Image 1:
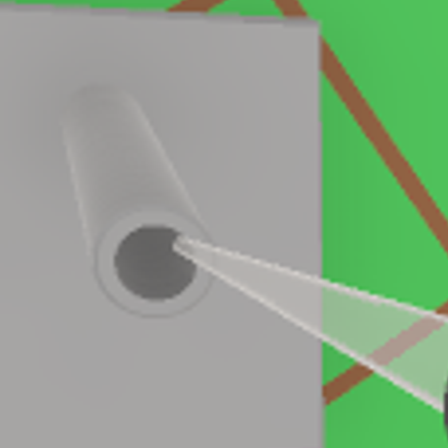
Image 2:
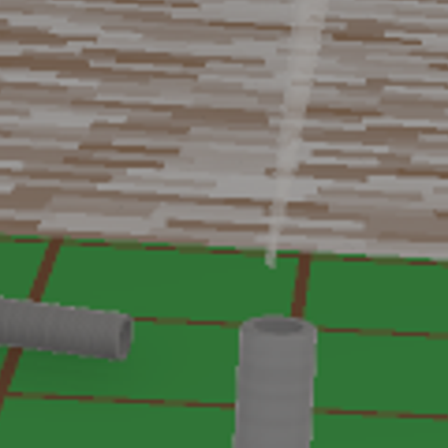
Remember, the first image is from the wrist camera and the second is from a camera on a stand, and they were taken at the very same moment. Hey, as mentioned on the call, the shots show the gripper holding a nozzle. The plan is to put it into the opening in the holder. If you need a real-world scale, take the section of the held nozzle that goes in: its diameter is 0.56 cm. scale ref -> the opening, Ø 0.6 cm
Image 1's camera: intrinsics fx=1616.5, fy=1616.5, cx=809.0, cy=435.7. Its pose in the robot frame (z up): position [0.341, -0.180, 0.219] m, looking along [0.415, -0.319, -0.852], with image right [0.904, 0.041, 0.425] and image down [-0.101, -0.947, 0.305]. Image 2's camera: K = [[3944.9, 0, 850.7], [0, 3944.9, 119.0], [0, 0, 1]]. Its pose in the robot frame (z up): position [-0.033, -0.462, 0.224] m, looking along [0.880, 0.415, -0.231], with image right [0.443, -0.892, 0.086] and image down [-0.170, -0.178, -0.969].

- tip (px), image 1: (180, 244)
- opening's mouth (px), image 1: (156, 263)
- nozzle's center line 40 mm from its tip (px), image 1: (422, 352)
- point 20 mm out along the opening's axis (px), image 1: (179, 326)
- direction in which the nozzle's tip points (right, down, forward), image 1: [-0.63, -0.24, 0.74]
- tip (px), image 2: (269, 265)
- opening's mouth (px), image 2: (278, 326)
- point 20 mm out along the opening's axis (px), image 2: (287, 164)
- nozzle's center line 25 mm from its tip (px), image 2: (301, 60)
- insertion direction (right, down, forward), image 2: [-0.09, 0.97, 0.23]
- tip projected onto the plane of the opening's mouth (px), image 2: (266, 318)
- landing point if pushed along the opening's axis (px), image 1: (172, 227)
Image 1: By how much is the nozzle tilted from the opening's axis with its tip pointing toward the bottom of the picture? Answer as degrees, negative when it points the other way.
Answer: 1.5
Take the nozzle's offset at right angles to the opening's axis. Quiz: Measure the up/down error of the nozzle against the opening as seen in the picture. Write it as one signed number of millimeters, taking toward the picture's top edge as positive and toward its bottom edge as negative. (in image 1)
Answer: +2.7 mm
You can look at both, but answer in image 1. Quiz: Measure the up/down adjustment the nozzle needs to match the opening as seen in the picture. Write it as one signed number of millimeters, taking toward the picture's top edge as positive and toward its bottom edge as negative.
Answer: -2.7 mm
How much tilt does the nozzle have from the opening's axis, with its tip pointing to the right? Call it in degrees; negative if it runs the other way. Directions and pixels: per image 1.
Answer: -13.7
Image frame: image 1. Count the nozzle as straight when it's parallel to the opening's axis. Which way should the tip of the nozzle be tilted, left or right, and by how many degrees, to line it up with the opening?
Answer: Right, 13.7 degrees
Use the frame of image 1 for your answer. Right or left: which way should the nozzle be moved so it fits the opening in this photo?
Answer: left
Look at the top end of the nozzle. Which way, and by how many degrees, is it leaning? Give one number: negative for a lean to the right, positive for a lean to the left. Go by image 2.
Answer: -5.8°
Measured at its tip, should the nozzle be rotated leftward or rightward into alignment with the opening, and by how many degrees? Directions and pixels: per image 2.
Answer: Rightward, 5.8°
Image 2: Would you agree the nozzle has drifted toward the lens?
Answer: No
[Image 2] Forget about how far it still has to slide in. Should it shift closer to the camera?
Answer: Yes
